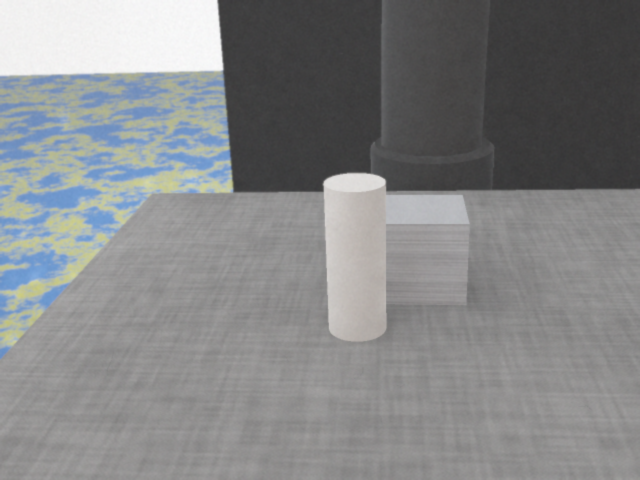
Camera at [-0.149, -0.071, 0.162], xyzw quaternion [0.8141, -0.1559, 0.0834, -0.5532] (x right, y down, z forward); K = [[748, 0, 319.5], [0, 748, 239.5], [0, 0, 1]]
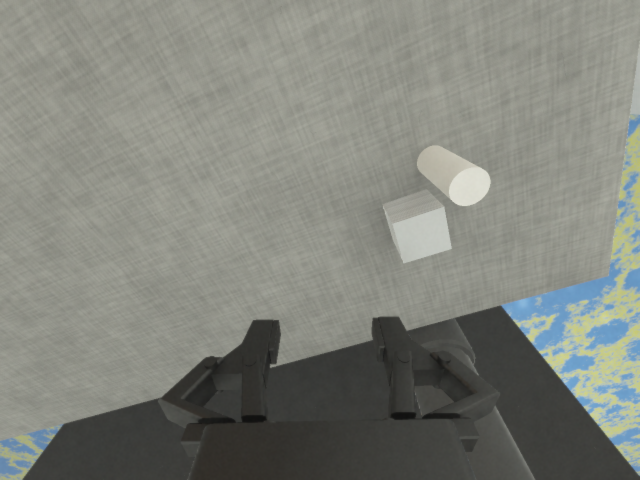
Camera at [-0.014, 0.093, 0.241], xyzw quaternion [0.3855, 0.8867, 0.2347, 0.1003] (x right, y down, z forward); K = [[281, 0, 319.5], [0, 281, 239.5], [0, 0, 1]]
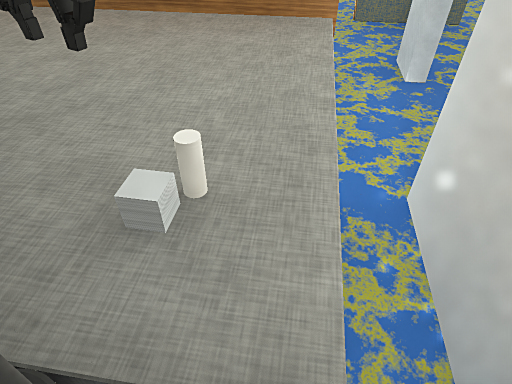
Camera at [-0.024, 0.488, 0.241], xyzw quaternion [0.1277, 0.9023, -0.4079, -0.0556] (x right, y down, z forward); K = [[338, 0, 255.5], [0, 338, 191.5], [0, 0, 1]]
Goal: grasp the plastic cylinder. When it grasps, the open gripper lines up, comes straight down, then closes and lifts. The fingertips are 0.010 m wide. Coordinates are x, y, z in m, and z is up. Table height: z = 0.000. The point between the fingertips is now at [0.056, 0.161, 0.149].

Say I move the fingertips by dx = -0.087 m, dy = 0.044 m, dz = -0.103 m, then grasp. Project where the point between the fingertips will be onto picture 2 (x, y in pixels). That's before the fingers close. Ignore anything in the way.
[449, 182]

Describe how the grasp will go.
It's held firmly, and lifts cleanly.
